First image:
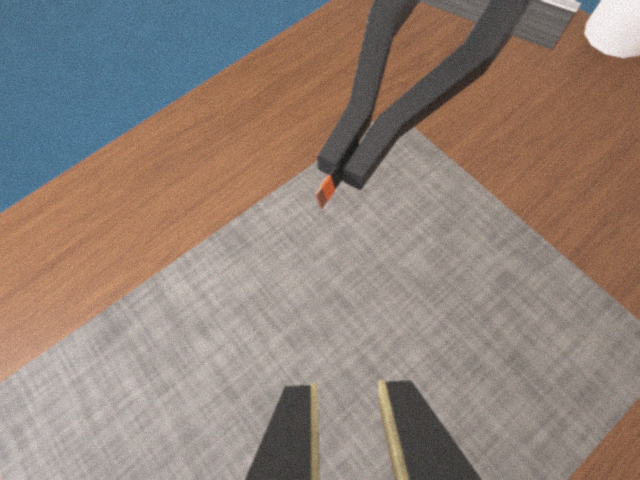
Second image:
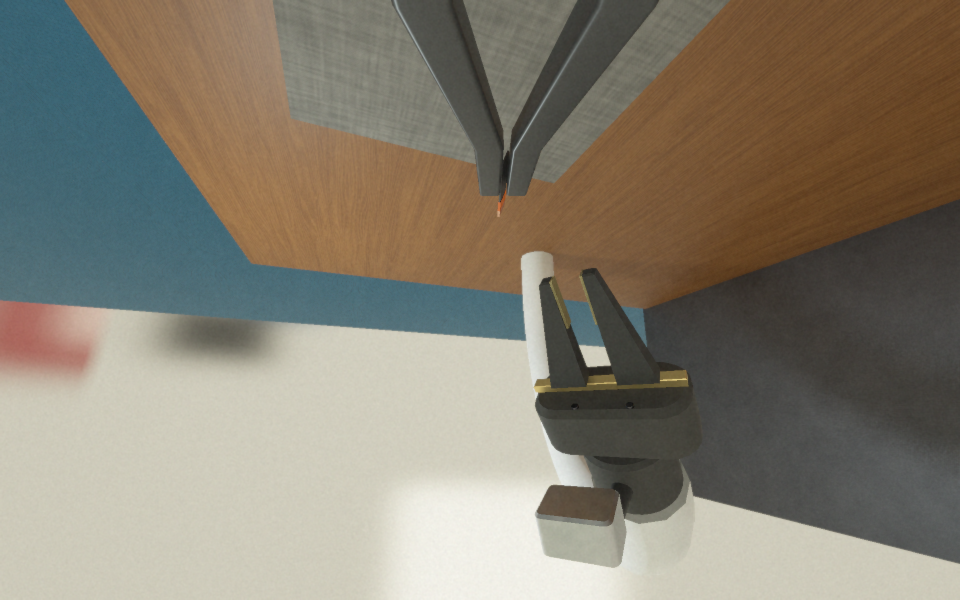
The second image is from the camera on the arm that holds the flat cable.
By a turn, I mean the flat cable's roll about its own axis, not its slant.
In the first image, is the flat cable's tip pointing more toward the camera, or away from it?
Toward

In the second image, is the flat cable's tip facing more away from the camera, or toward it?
Away

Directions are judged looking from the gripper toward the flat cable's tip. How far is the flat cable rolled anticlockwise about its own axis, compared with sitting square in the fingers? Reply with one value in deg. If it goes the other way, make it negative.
-20

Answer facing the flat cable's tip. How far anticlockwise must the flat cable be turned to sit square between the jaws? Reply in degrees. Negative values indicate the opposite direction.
-20

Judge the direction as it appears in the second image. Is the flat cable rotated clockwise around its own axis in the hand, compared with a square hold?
Yes

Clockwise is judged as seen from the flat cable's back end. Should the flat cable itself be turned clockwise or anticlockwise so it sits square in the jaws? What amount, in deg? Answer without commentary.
Anticlockwise, 20°
